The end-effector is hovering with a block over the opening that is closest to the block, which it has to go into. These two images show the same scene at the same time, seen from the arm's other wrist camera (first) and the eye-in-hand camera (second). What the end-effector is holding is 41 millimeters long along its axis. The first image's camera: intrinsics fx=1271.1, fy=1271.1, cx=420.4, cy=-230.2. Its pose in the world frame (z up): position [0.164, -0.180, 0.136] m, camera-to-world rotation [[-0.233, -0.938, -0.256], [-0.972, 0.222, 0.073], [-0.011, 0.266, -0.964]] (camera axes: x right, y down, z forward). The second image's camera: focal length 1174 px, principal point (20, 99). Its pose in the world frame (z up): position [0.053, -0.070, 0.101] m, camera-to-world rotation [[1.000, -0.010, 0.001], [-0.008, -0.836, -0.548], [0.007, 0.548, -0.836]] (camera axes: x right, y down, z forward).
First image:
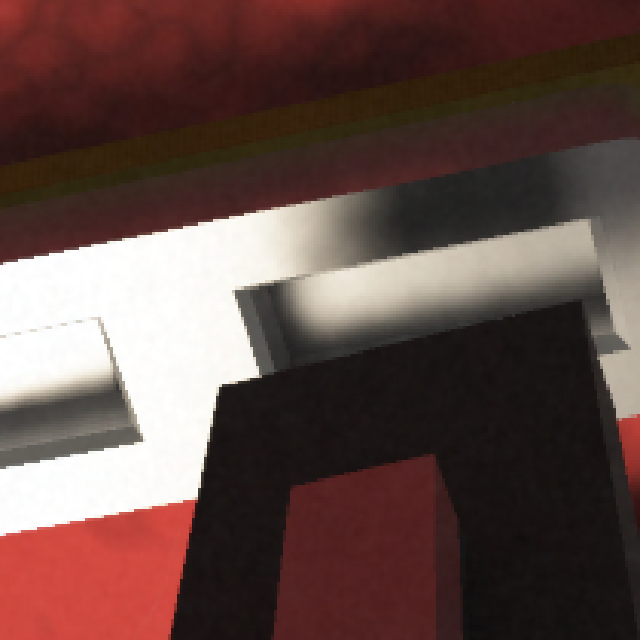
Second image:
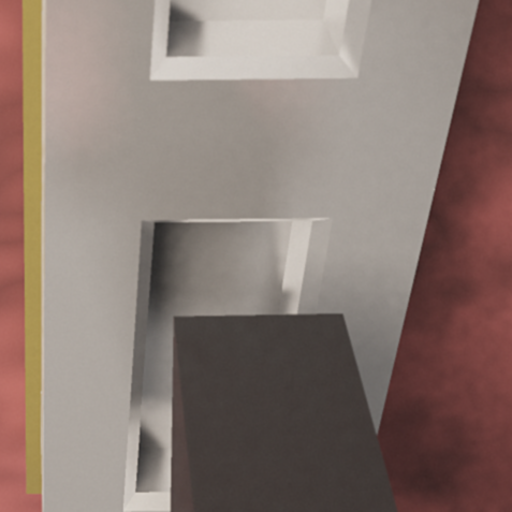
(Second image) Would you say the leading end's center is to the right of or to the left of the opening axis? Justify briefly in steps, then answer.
Leading end at (246, 464), opening at (217, 378)
Gap along the axis ≈ 11.7 mm
Pushed straight in, it lands at (227, 368)
Its miss has a component of 10.8 px right
Scale that way ≈ 10.15 px/mm
Offset = 10.8 / 10.15 = 1.1 mm
Answer: Right
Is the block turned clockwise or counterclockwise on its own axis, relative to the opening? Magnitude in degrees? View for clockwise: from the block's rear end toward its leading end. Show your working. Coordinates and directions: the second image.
Across its leading end, its midline runs from (170, 465) to (323, 463)
Matched to the opening, that would run from (170, 462) to (323, 466)
So it's rolled about 3° counterclockwise
Answer: Counterclockwise, 3°
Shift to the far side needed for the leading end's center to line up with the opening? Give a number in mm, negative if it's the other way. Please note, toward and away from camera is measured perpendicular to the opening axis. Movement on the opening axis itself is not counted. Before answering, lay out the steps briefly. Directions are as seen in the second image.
The second image: leading end at (246, 464), opening at (217, 378)
The first image: leading end at (417, 395), opening at (432, 319)
Let g be the gap along the axis, d the offset away from the second image's camera, and s the offset to the right in the second image
s ≈ 1.1 mm
In the second image it looks 7.8 mm out along the axis: 0.74 g + 0.68 d = 7.8
In the first image it looks 7.0 mm out along the axis: 0.63 g - 0.35 d - 0.7 s = 7.0
Solving: g = 11.7 mm, d = -1.2 mm
Answer: +1.2
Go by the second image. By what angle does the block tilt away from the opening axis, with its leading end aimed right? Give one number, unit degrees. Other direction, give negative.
+2
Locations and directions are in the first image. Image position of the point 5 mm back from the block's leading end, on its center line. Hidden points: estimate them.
(417, 435)
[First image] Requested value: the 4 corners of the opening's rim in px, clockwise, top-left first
(247, 297), (590, 229), (616, 341), (282, 405)
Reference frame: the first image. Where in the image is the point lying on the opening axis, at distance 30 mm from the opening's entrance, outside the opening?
(432, 556)
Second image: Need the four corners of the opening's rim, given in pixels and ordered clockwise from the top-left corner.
(155, 231), (315, 230), (270, 501), (136, 503)
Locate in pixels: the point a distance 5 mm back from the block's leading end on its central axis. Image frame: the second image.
(254, 510)
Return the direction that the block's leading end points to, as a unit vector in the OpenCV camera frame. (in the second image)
[0.04, -0.55, 0.83]
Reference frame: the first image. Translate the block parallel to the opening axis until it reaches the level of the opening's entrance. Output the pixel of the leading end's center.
(418, 315)
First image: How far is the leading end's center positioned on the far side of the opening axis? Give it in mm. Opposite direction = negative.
-0.4
